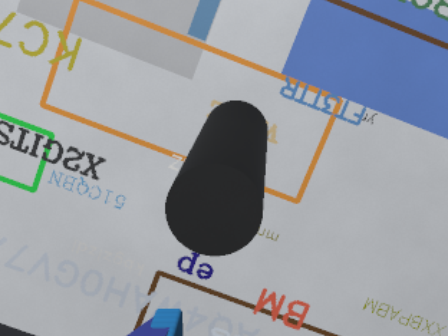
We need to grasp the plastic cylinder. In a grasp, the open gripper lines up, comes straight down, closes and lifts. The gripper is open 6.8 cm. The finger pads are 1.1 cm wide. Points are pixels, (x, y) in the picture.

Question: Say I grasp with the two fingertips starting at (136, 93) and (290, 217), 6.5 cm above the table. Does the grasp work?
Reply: Yes
